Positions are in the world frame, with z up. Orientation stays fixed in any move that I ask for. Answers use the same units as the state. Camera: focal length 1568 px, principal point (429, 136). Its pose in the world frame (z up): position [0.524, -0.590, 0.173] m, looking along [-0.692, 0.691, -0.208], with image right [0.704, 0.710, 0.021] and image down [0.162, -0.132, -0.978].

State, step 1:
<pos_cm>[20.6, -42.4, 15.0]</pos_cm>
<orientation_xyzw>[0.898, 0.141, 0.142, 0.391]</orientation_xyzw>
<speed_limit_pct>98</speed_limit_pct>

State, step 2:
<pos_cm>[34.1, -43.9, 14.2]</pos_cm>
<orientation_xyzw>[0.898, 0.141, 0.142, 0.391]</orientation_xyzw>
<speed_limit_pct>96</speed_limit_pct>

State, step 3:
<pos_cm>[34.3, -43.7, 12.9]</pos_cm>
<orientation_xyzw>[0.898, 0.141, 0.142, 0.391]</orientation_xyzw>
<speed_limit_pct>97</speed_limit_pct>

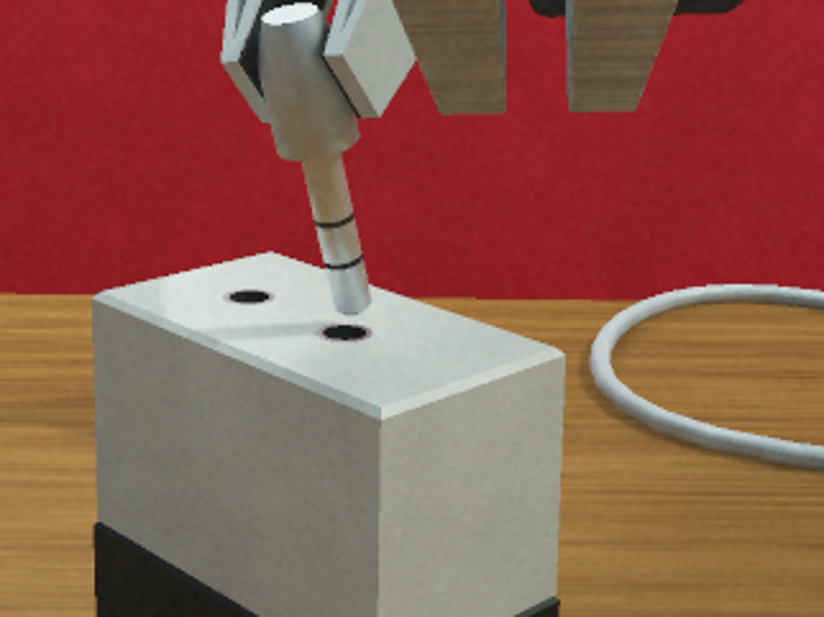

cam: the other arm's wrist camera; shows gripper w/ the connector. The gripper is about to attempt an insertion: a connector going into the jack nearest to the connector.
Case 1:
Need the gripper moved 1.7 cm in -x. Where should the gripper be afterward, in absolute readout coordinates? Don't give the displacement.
[32.6, -43.7, 12.9]
